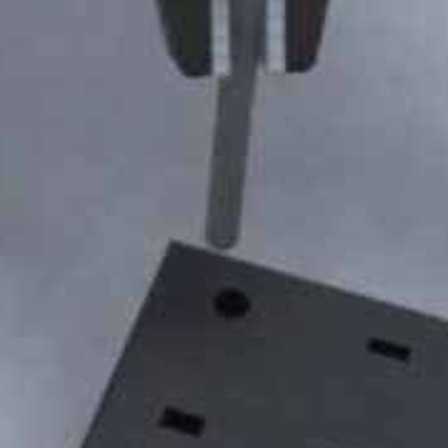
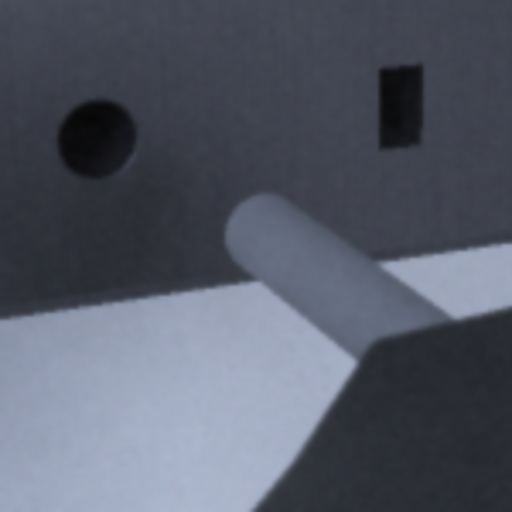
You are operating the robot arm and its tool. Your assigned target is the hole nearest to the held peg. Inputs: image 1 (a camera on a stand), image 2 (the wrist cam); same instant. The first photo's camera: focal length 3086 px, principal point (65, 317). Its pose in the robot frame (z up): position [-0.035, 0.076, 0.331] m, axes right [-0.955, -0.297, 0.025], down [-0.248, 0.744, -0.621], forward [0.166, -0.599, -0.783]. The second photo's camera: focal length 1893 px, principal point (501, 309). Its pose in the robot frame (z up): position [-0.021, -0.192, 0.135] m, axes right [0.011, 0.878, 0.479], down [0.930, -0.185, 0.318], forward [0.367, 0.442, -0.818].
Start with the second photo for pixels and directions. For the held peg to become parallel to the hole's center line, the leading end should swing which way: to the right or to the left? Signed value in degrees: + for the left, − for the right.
0
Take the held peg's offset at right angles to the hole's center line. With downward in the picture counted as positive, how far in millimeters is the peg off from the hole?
+1.3 mm
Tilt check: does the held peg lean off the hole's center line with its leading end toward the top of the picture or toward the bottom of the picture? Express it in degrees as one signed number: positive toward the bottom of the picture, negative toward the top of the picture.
0
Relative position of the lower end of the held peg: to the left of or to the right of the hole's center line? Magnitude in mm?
Right, 3.6 mm
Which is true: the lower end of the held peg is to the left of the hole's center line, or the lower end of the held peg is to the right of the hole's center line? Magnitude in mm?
Right, 3.6 mm
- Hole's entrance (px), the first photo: (231, 303)
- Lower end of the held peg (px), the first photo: (221, 237)
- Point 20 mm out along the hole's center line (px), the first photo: (242, 198)
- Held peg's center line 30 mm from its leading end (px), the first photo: (238, 65)
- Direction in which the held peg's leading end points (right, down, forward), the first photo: [-0.02, 0.62, 0.78]
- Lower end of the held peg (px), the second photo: (263, 232)
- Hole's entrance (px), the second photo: (98, 140)
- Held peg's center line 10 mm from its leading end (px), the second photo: (341, 292)
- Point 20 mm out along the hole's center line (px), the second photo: (221, 239)
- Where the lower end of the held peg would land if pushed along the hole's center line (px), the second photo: (159, 153)
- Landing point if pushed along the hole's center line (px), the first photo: (213, 322)
